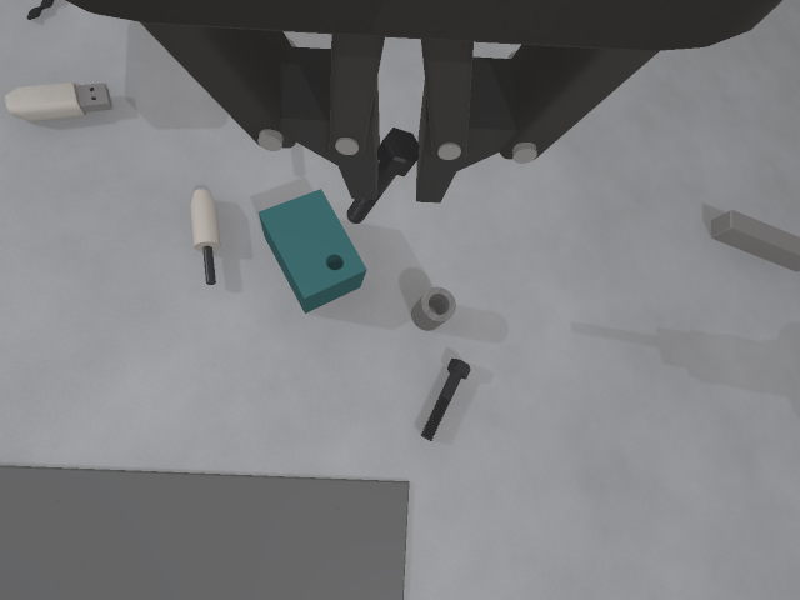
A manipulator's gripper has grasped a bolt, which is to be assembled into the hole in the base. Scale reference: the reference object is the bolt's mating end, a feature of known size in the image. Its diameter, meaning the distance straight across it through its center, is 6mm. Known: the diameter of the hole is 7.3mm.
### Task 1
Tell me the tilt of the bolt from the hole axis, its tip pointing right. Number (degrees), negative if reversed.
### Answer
-12
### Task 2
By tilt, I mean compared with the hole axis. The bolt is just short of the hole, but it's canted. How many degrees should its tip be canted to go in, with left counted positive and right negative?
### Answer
-12°
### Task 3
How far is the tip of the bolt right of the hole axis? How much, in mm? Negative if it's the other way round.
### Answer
4
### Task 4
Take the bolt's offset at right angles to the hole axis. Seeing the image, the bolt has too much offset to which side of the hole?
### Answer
The right
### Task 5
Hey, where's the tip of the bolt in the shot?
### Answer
(354, 216)
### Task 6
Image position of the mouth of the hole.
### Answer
(335, 261)
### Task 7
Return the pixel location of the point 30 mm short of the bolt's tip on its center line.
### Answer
(390, 164)
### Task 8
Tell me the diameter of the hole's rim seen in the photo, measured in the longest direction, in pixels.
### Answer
17 px
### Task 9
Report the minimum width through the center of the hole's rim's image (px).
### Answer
16 px
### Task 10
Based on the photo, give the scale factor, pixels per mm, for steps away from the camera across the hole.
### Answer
2.1
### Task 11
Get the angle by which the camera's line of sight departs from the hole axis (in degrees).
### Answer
22°
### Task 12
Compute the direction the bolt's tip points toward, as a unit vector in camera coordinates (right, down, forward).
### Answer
[-0.41, 0.26, 0.87]
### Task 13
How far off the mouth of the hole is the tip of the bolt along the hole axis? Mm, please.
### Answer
43 mm
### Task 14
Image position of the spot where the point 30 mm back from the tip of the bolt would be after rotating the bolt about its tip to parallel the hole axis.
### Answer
(367, 159)
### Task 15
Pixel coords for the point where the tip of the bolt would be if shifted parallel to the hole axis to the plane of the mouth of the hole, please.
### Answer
(344, 264)
